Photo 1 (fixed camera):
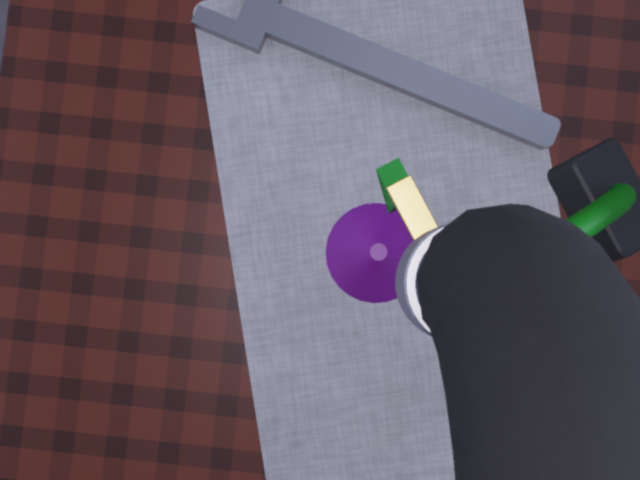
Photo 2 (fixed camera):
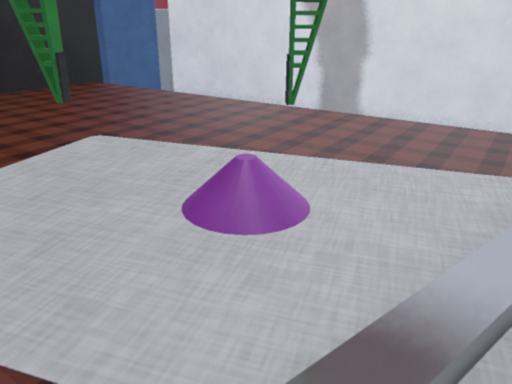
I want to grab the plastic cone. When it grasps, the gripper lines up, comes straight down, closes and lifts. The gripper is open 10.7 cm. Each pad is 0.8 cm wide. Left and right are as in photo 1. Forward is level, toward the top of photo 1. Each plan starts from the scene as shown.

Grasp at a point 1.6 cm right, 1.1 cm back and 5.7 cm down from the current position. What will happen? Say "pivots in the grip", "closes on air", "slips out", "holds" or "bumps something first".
bumps something first

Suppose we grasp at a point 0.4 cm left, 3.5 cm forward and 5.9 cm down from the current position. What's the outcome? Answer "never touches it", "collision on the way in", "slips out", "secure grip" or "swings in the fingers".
slips out

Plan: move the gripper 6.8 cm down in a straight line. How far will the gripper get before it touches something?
About 5.3 cm

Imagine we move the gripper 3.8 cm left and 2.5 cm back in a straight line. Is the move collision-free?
Yes.
